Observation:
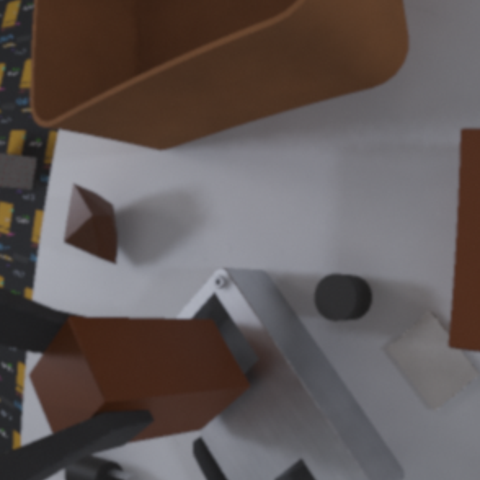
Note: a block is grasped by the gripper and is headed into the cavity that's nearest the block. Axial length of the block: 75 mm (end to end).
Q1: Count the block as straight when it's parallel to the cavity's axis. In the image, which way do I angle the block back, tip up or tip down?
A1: Tip up
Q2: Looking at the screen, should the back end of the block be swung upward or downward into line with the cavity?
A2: downward
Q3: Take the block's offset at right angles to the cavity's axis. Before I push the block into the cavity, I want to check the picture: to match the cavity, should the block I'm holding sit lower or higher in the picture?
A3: higher
